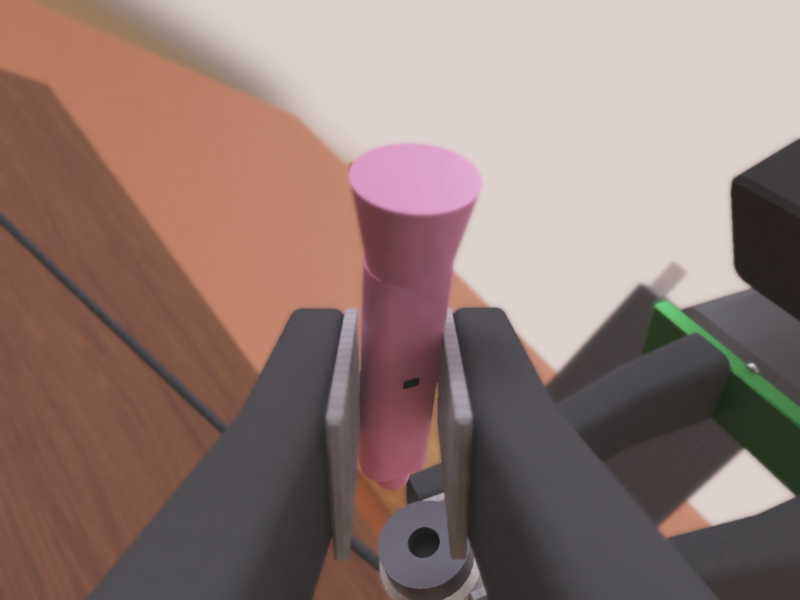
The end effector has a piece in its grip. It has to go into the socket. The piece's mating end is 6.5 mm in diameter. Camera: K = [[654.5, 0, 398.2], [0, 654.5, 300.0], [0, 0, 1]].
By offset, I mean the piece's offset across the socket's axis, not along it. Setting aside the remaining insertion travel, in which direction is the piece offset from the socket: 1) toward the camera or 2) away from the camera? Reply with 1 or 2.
1
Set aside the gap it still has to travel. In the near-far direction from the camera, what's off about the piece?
It's too near the camera.
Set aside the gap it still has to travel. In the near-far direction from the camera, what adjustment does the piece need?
Move it farther from the camera.
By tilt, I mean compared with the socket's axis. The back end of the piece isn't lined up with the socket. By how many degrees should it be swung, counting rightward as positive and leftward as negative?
-14°
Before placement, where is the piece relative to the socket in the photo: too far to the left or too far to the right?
It's too far to the left.
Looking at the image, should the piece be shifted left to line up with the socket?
No
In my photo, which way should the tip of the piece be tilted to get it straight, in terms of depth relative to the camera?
Toward the camera
